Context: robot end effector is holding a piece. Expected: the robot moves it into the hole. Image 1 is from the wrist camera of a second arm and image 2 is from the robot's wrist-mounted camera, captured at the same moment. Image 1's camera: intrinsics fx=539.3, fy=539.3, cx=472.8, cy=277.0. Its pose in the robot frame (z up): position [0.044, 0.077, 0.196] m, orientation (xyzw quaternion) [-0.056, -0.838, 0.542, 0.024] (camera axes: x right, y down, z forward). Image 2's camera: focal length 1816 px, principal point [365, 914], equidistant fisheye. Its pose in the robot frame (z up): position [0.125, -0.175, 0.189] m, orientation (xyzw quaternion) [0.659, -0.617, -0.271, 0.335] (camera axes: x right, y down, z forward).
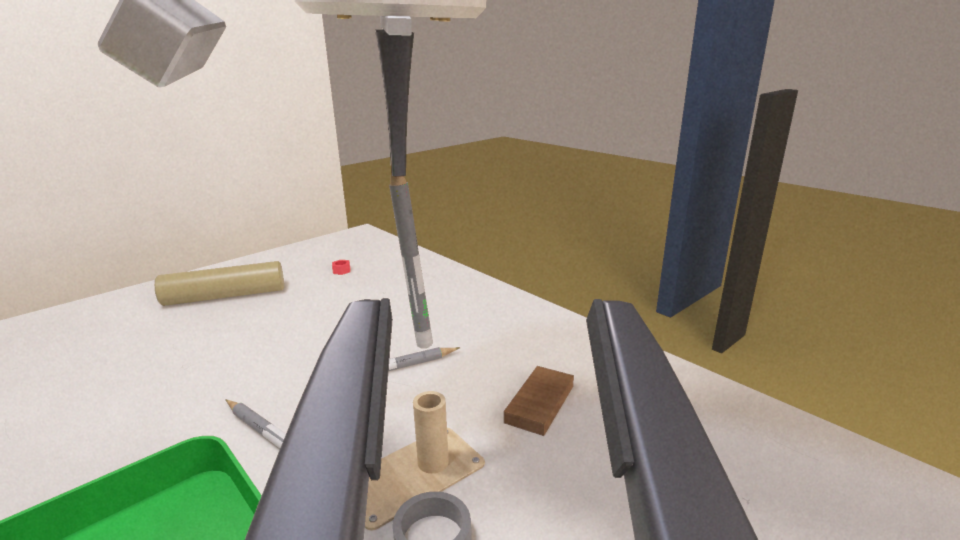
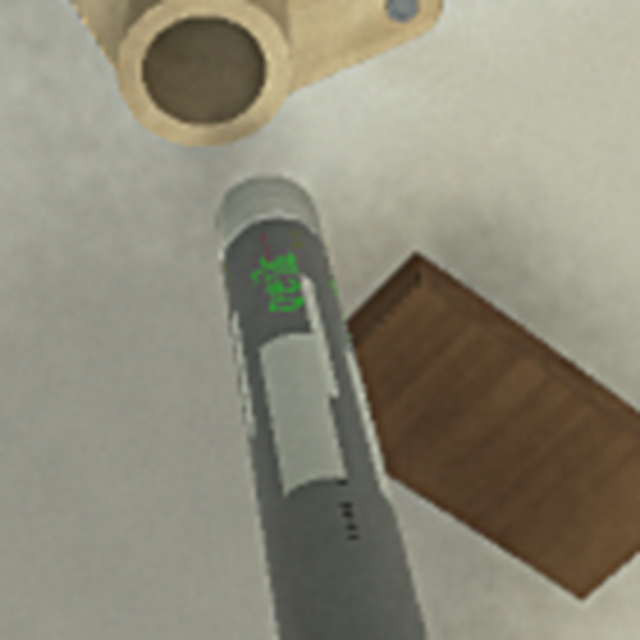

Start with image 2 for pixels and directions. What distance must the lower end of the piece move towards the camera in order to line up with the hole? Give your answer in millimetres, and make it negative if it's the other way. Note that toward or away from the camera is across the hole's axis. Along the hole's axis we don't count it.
0.1
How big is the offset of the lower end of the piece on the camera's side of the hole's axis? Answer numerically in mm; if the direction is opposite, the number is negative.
-0.1
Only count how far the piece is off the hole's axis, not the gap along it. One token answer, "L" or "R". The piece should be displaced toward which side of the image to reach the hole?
L
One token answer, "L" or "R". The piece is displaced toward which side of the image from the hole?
R
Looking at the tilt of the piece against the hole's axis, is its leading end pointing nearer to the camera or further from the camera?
Further
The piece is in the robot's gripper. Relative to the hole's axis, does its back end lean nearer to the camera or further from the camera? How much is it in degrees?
Nearer, 5°
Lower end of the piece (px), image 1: [425, 345]
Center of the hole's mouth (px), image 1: [429, 400]
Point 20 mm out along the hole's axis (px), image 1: [427, 371]
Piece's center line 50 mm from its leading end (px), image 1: [411, 261]
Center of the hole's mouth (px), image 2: [204, 71]
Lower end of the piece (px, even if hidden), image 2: [265, 216]
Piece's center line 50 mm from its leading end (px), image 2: [325, 506]
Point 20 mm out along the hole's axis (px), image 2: [201, 152]
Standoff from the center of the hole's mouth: 33.2 mm
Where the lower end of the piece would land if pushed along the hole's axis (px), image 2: [261, 71]
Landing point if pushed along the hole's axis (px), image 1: [428, 394]
